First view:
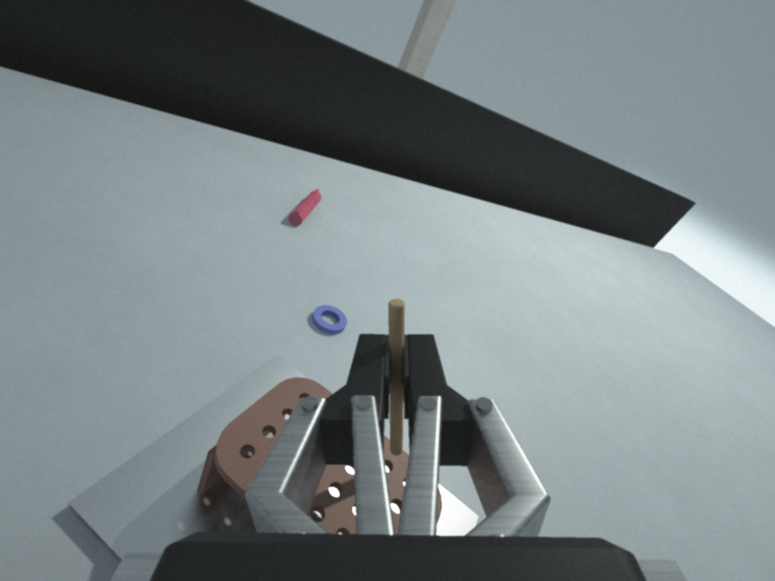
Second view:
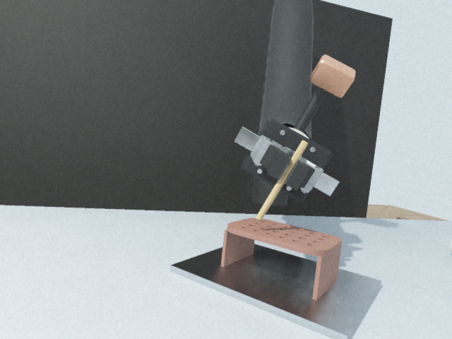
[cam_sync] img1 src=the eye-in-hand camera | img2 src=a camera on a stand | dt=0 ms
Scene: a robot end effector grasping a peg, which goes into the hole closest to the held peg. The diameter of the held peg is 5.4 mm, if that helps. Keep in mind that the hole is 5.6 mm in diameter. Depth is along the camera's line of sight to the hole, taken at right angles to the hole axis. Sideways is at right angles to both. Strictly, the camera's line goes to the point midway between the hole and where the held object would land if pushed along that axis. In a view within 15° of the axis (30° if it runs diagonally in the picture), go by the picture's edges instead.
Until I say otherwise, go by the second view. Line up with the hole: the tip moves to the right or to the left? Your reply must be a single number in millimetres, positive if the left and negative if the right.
0.1

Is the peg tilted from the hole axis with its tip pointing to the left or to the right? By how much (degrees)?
left, 24 degrees

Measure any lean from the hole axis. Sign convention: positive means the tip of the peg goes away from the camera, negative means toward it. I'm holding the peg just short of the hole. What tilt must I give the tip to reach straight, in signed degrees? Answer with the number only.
-5

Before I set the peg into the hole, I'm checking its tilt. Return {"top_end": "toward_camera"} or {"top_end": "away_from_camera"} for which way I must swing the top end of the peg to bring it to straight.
{"top_end": "away_from_camera"}

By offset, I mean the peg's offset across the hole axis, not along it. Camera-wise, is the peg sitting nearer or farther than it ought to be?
nearer

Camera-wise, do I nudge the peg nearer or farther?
farther
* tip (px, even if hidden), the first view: (396, 450)
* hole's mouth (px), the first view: (387, 465)
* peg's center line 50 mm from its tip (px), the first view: (396, 358)
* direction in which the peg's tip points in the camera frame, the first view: [0.01, 0.86, 0.51]
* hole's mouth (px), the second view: (256, 230)
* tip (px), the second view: (258, 219)
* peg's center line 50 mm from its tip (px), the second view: (289, 167)
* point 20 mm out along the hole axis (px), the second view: (259, 206)
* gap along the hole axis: 9.8 mm
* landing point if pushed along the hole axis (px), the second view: (257, 231)
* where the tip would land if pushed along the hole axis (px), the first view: (387, 462)
